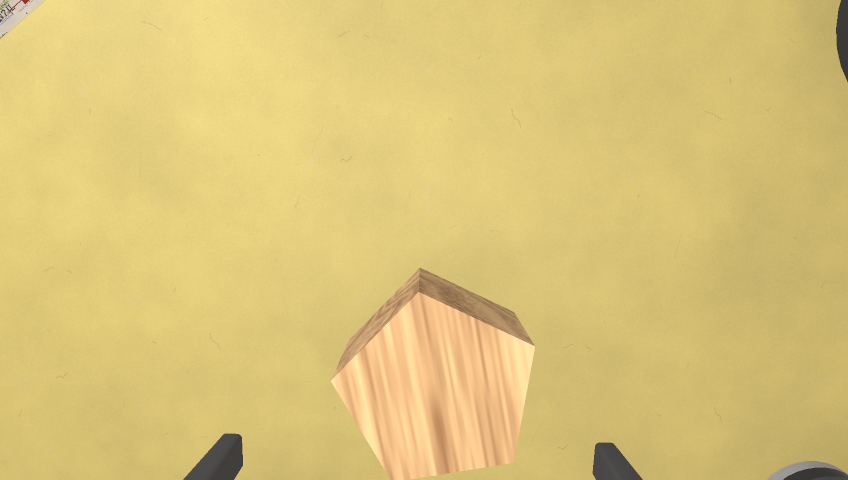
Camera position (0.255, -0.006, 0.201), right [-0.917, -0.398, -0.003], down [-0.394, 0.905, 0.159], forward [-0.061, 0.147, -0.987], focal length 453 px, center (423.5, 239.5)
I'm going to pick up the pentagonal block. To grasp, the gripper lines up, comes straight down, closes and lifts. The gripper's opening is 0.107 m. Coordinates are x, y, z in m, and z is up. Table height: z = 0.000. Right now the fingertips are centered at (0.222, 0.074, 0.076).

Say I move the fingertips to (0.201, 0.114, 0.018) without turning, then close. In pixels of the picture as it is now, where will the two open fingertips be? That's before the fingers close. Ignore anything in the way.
(307, 463) and (547, 469)

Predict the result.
The fingers miss it, and close on air.
